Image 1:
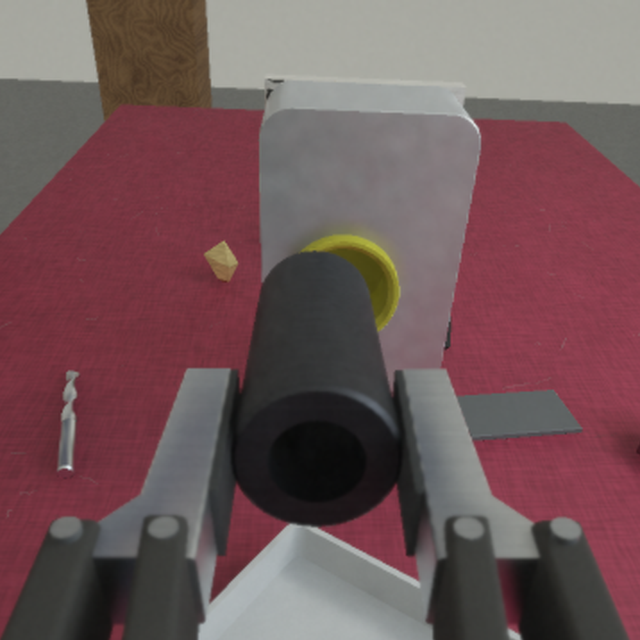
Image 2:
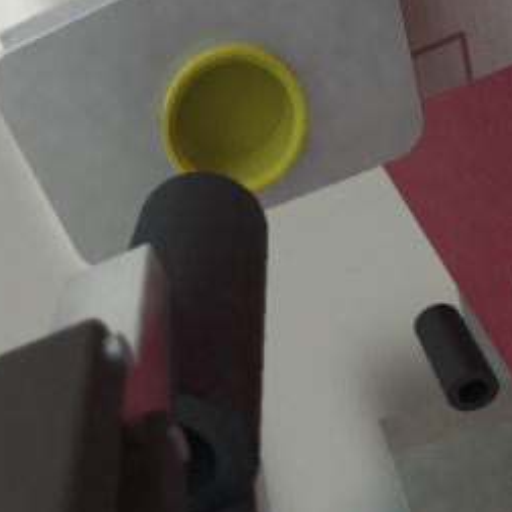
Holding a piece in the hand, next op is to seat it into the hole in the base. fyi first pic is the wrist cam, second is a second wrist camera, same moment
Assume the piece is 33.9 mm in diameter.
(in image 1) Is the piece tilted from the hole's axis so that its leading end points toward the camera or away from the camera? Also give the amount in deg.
7° away
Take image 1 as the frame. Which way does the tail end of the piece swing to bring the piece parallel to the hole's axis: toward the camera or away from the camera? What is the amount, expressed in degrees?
7° away
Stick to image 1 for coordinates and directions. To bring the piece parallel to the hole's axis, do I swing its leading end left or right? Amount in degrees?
1° right
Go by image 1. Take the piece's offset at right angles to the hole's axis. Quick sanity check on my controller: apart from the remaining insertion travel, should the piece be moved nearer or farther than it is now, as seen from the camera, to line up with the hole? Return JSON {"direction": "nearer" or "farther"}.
{"direction": "farther"}
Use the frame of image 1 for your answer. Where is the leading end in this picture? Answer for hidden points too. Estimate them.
(314, 306)
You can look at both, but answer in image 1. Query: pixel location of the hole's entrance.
(341, 295)
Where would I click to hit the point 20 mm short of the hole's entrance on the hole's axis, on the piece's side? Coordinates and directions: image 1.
(343, 323)
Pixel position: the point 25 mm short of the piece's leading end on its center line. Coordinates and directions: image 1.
(315, 339)
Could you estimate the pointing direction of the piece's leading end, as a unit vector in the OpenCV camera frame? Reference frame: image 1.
[-0.01, -0.52, 0.85]
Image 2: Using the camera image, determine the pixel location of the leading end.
(202, 234)
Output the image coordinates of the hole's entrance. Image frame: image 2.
(235, 127)
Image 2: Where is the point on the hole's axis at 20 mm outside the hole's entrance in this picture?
(240, 151)
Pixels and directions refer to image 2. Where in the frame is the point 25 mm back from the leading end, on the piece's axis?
(193, 285)
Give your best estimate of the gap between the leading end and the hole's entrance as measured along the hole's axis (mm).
37.4
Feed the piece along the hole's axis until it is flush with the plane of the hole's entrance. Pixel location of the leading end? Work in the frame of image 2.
(198, 180)
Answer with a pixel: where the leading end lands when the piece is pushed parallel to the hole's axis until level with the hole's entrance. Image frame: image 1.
(314, 254)
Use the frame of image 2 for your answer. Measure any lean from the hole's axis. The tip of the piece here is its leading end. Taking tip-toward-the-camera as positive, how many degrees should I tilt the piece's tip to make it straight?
-2 degrees
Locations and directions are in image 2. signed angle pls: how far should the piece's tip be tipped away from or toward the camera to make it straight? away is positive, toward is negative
+2°
